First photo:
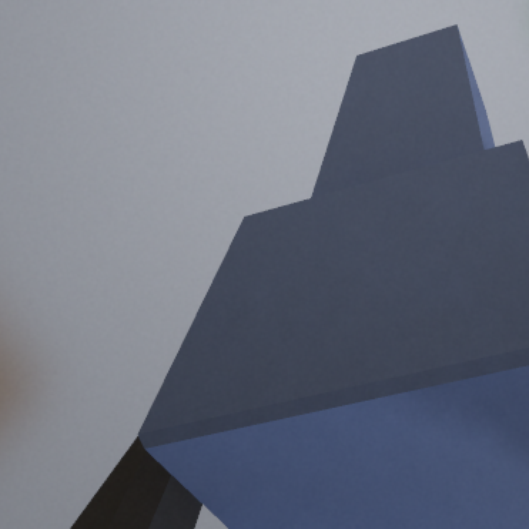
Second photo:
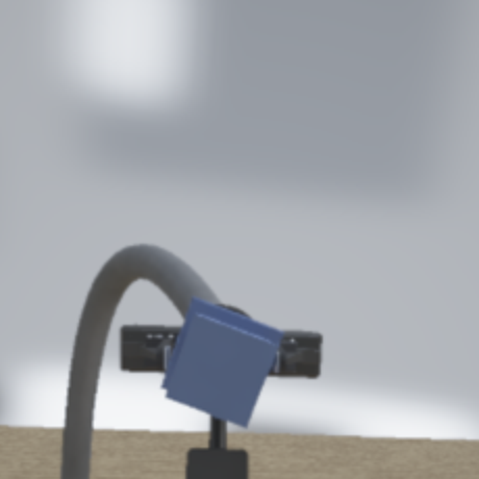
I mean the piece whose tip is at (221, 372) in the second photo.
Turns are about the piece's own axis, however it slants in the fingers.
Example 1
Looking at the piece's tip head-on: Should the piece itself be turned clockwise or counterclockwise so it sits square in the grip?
counterclockwise
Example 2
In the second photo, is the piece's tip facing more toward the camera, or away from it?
toward
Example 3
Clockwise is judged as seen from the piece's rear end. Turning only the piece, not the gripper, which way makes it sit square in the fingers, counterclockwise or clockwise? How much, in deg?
clockwise, 18.6 degrees
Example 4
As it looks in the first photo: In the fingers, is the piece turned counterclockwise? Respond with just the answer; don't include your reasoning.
yes
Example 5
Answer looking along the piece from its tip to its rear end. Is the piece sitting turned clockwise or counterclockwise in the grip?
clockwise
